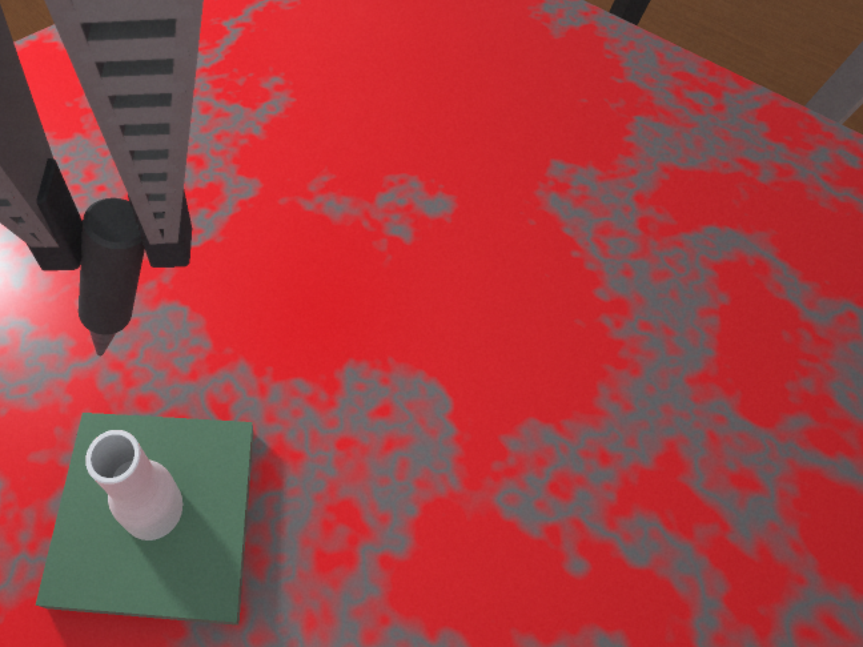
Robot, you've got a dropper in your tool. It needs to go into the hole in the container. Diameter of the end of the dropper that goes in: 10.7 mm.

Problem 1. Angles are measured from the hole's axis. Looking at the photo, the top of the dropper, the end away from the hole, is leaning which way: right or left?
right

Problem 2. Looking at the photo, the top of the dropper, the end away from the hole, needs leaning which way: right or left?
left

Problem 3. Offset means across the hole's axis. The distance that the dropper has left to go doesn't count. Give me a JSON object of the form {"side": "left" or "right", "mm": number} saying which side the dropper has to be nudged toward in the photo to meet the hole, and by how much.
{"side": "right", "mm": 7}

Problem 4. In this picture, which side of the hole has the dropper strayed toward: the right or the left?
It has strayed toward the left.

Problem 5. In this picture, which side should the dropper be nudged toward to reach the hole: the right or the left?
It should be nudged toward the right.

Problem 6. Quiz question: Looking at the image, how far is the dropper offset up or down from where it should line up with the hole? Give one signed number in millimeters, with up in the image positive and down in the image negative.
+31 mm

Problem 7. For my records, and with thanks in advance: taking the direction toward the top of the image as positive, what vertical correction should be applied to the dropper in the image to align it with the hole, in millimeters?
-31 mm

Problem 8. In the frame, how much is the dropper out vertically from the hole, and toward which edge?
31 mm, toward the top edge
